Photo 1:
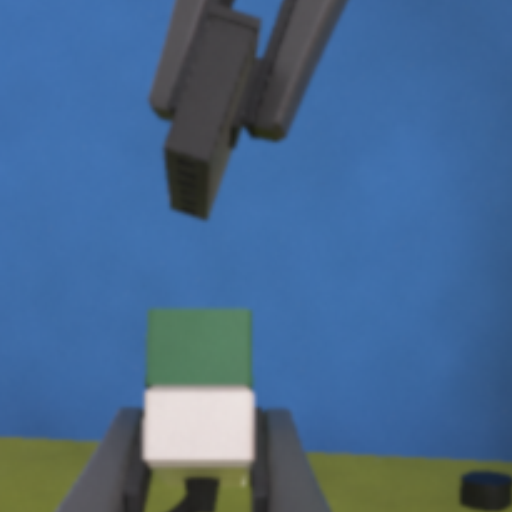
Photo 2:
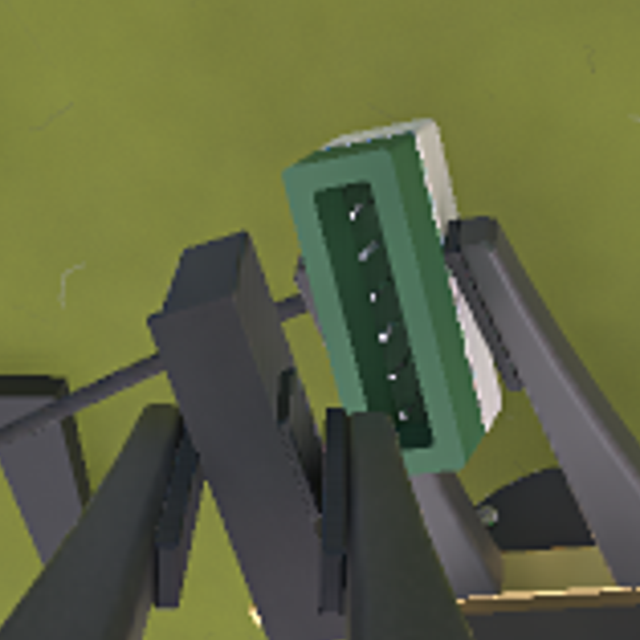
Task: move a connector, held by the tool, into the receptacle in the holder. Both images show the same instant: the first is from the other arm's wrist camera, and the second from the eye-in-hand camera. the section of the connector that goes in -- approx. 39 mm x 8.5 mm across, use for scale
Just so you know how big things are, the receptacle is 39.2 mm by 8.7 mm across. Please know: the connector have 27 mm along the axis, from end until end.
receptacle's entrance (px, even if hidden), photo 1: (203, 342)
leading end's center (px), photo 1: (187, 189)
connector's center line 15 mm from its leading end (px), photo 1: (212, 117)
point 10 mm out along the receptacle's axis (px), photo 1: (204, 289)
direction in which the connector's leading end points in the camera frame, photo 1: [-0.32, 0.94, -0.15]
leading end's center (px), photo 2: (267, 386)
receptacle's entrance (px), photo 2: (374, 320)
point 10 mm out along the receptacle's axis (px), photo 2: (351, 343)
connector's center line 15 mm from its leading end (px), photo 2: (260, 436)
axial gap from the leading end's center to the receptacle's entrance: 30.3 mm
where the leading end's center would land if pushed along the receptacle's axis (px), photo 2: (347, 310)
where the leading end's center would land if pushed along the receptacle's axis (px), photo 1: (184, 345)

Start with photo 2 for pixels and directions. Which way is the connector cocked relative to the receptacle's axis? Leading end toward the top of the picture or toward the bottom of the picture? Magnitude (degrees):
0°

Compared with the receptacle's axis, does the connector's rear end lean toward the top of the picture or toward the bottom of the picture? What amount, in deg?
0°

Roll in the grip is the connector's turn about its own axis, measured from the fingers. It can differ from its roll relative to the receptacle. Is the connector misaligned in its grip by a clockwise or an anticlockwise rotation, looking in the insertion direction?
Anticlockwise

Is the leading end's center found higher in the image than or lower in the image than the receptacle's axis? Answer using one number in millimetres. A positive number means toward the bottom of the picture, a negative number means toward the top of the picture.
-1.1

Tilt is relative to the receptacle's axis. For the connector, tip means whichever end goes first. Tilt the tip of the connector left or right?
Right

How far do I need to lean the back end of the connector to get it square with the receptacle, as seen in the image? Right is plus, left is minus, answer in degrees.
-19°

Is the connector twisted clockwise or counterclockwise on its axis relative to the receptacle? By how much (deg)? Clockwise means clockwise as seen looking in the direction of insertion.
3° counterclockwise

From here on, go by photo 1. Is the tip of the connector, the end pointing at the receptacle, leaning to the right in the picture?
No

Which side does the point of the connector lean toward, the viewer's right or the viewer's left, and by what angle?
The viewer's left, 18°
